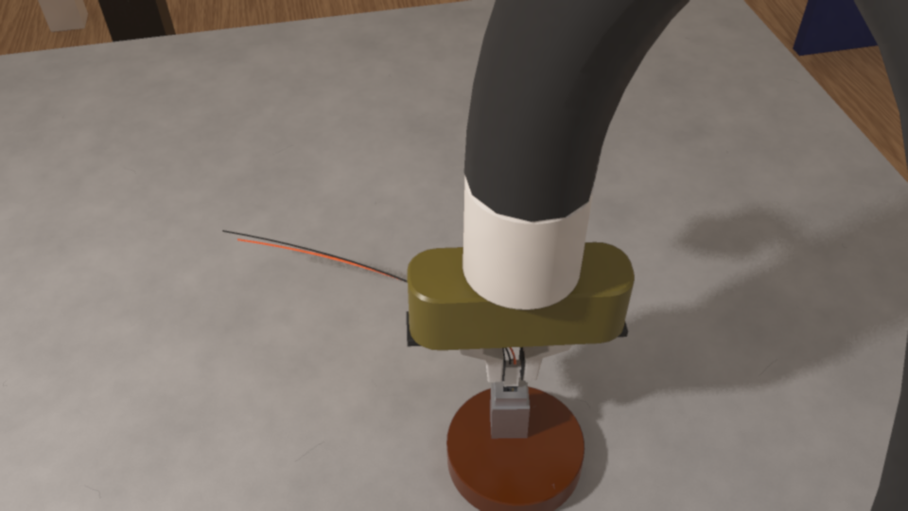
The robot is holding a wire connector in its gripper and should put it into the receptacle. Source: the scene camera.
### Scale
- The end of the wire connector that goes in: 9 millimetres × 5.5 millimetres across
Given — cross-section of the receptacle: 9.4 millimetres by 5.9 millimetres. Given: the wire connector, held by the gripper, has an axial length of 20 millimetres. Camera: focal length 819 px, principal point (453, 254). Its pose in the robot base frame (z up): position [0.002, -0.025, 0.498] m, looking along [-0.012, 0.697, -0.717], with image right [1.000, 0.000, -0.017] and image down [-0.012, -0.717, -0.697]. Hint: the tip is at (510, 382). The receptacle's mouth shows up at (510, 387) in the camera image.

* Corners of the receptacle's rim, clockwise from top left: (502, 383), (517, 383), (518, 391), (503, 391)
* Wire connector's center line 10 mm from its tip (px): (511, 373)
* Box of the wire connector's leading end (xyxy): [503, 379, 518, 386]
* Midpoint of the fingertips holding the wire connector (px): (511, 371)
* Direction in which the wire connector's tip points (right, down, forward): [-0.01, 0.71, 0.70]
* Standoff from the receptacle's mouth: 2.7 mm
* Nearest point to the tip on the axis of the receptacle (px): (510, 385)
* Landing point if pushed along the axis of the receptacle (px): (510, 385)
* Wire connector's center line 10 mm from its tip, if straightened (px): (511, 373)
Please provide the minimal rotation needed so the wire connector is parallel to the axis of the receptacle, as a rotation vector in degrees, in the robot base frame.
[1, -1, 0]
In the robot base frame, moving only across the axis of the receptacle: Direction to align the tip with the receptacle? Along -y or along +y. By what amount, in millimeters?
1.7 mm -y
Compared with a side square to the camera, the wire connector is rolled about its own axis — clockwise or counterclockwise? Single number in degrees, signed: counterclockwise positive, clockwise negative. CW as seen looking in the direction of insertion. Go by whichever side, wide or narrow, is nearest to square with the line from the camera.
9
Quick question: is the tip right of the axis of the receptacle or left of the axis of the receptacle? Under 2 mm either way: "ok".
ok
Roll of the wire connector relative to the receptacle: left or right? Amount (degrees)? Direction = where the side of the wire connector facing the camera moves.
2° right
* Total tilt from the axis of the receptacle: 2°
